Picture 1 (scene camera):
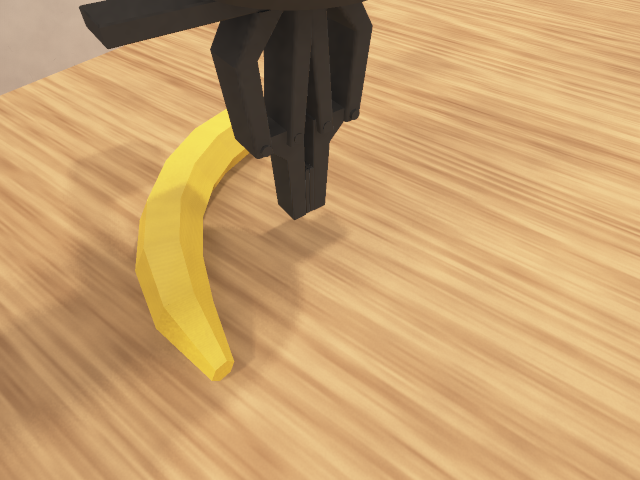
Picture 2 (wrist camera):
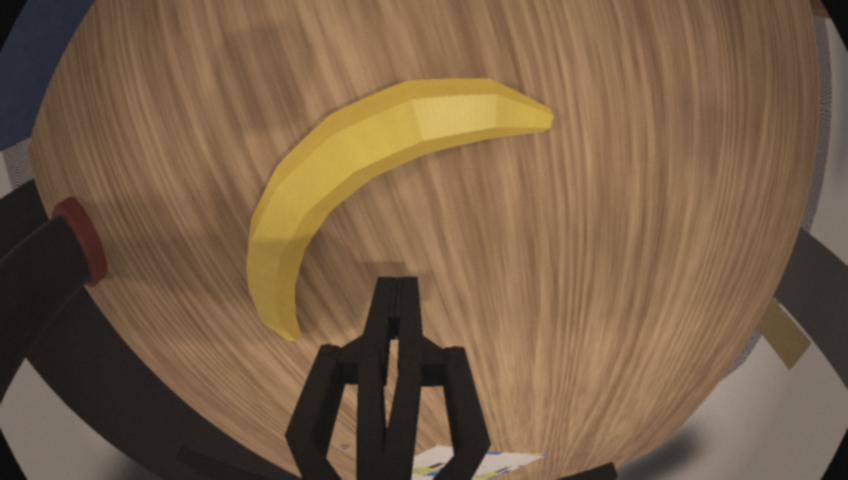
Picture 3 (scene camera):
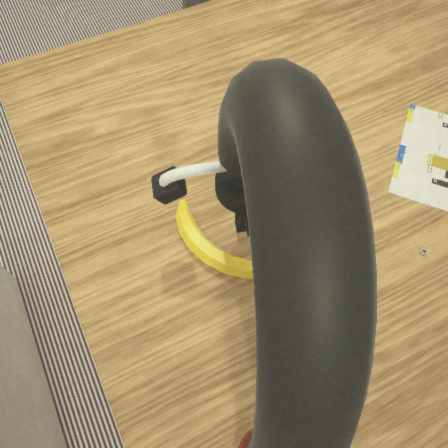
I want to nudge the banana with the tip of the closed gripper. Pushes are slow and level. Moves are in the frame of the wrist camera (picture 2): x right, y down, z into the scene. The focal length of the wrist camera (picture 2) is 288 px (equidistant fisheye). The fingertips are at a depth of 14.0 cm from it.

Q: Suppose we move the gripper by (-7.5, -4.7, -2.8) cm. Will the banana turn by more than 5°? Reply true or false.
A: true
